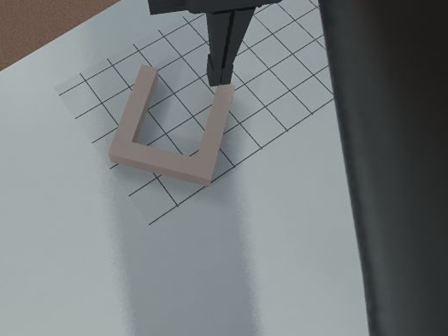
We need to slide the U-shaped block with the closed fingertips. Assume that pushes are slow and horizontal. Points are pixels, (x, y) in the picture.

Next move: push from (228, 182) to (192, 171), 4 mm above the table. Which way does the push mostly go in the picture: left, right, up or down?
left

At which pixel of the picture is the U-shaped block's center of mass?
(171, 131)

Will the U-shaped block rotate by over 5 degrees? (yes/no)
yes
